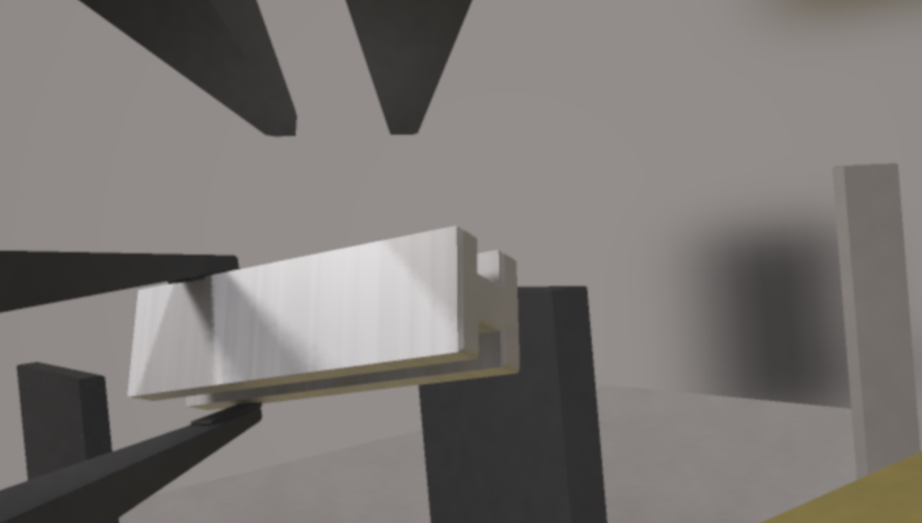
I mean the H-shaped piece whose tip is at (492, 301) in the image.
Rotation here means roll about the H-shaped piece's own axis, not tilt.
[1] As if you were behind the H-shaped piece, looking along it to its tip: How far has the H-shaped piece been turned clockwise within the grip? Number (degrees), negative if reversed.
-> -22

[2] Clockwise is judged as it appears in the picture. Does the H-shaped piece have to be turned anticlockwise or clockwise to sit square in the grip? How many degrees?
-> 22° anticlockwise

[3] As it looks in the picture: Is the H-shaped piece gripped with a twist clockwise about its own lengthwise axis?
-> Yes

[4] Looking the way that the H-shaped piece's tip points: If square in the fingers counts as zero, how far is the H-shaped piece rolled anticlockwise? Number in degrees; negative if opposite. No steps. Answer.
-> 22
